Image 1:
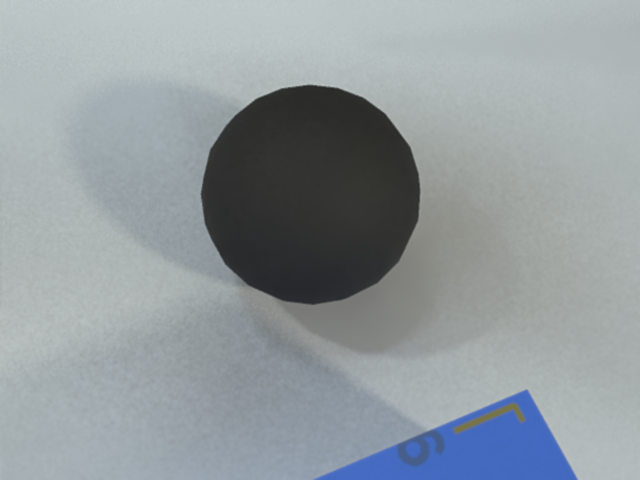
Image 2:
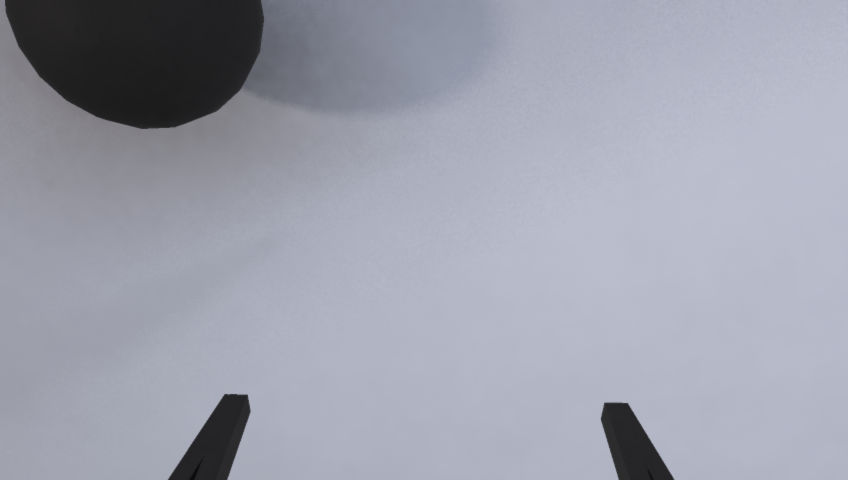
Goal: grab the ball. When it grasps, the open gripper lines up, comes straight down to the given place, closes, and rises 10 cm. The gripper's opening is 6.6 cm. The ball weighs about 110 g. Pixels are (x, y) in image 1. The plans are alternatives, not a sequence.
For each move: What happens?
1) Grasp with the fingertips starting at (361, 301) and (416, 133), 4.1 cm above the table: It slips out as the fingers close.
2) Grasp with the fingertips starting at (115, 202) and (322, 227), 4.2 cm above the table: A finger hits the ball on the way in.
